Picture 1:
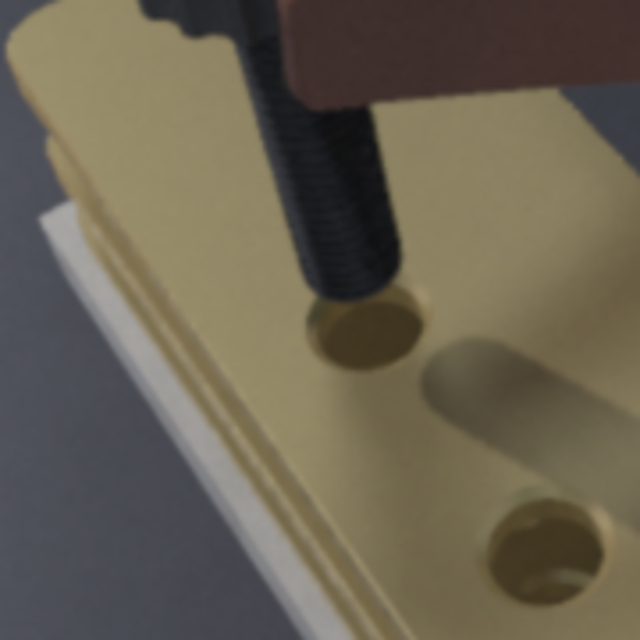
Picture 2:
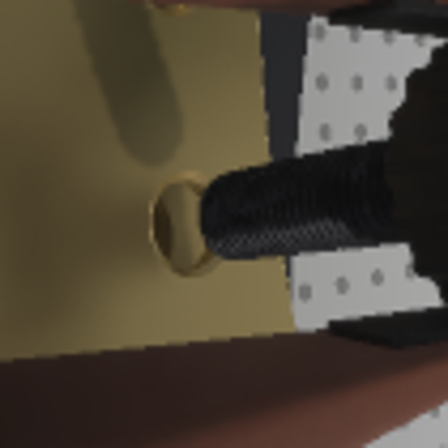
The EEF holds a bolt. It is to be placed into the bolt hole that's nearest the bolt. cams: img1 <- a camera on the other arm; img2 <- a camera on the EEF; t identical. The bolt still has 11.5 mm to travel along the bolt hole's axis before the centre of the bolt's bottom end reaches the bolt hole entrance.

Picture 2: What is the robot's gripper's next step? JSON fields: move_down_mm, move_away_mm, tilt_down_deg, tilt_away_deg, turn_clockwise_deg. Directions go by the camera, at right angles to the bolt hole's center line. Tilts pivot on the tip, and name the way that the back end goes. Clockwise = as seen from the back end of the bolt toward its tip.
{"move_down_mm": 0.0, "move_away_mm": -0.2, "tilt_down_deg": 0, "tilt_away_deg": 0, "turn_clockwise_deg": 0}
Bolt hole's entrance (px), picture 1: [369, 320]
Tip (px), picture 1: [352, 263]
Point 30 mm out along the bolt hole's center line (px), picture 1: [328, 159]
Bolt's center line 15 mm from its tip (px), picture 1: [331, 180]
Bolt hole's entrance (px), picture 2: [190, 224]
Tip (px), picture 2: [230, 217]
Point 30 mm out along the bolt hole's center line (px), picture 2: [301, 204]
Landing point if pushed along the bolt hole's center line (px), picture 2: [192, 224]
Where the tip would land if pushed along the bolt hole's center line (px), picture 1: [367, 321]
